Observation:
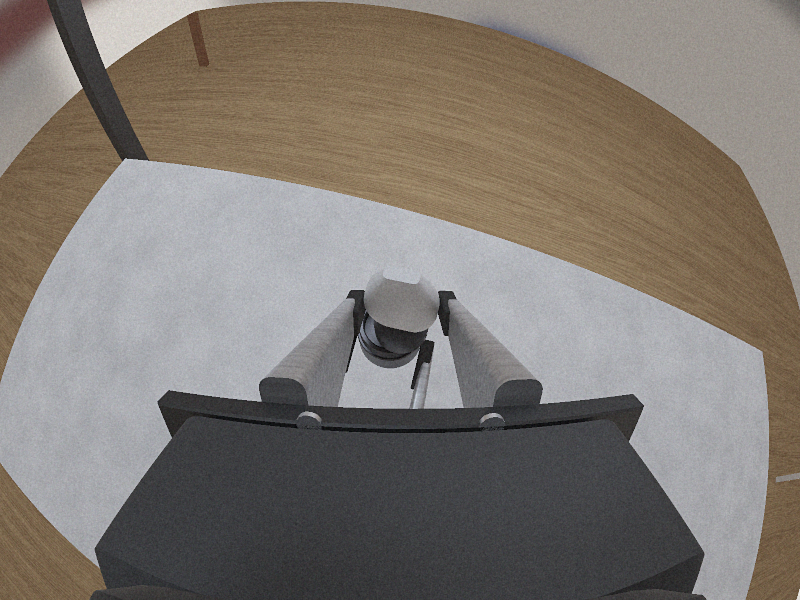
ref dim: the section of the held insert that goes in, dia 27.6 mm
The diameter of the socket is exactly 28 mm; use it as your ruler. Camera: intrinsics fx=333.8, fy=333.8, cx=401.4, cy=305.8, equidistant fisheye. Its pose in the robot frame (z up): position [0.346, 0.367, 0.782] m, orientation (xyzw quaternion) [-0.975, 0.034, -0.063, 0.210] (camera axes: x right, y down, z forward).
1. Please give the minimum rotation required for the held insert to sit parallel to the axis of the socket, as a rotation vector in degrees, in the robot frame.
[1, 1, 0]
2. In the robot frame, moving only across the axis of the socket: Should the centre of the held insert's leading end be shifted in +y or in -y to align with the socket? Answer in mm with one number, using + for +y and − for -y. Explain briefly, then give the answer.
Move right ≈ -6.0 mm, along [0.99, -0.11, 0.08]
Move away from the camera ≈ 4.2 mm, along [0.11, 0.99, -0.02]
y: -6.0 × -0.11 + 4.2 × 0.99 = 4.8 mm
So: 4.8
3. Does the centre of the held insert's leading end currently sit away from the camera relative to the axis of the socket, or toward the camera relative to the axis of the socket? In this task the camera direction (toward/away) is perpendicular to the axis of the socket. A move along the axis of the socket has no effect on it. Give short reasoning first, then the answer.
Tip at (401, 329), socket at (390, 323)
Gap along the axis ≈ 2.1 mm
Pushed straight in, it lands at (401, 330)
Its miss has a component of 7.3 px toward the camera
Scale that way ≈ 1.74 px/mm
Offset = 7.3 / 1.74 = 4.2 mm
So: toward
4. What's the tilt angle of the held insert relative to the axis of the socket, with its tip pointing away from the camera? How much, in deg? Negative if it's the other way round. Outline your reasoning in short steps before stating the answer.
If it were straight, the held insert would be seen about 22° from end-on
It's seen about 23° from end-on
Its rear end leans 23 - 22 = 1° away from the camera, so its tip points toward the camera
So: -1
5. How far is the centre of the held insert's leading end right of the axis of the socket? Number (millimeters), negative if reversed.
6.0
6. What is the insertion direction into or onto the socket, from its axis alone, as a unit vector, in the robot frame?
[0.08, -0.03, -1.00]
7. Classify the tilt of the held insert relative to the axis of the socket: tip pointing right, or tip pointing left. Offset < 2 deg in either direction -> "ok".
ok
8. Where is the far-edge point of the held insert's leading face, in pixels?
(401, 307)
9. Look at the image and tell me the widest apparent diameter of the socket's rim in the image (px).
52 px
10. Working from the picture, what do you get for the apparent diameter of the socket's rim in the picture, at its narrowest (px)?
48 px
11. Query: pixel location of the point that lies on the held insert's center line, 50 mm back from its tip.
(401, 280)
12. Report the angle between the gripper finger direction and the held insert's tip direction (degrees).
46 deg
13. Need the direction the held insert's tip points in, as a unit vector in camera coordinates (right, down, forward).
[0.00, 0.45, 0.90]
